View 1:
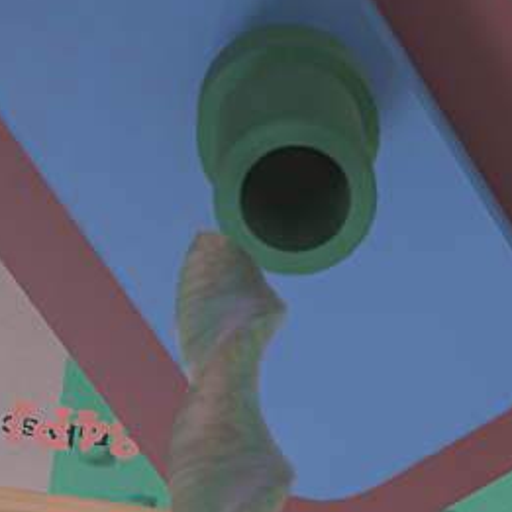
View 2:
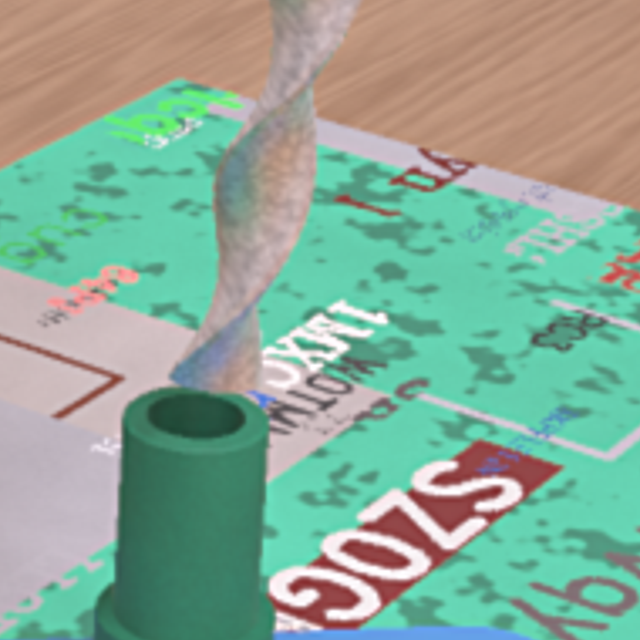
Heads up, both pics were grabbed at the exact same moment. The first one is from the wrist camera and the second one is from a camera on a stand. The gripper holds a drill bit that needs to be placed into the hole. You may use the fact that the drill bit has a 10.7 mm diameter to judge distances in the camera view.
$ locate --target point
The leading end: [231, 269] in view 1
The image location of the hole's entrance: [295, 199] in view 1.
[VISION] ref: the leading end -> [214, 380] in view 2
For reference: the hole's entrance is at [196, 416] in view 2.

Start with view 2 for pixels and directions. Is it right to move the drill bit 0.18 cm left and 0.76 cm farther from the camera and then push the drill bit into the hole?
No. Swing the drill bit's rear end 9° left and 4° farther from the camera, pivoting on its leading end. Then make that move, and push it straight in.
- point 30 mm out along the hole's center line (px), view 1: [307, 302]
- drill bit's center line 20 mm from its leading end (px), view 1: [231, 381]
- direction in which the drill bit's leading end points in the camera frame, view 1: [0.00, -0.56, 0.83]
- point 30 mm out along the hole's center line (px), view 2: [210, 164]
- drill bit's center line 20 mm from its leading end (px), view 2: [255, 219]
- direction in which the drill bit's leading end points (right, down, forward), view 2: [-0.21, 0.92, 0.35]
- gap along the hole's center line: 0.81 cm
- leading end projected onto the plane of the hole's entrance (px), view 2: [211, 448]
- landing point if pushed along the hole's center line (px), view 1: [231, 243]
